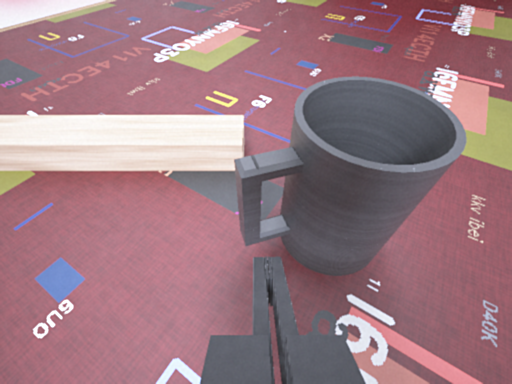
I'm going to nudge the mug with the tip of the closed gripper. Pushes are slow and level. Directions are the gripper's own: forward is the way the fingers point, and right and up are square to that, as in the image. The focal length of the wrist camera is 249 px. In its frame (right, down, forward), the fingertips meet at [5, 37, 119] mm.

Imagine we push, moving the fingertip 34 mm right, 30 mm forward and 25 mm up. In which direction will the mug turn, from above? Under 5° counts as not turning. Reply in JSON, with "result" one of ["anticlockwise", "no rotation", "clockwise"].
{"result": "no rotation"}

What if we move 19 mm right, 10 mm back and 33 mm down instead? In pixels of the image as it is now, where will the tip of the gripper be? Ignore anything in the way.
[307, 343]

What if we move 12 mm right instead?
[291, 268]

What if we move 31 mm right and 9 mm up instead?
[331, 251]

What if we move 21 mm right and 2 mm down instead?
[311, 271]

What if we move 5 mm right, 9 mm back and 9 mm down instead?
[279, 296]
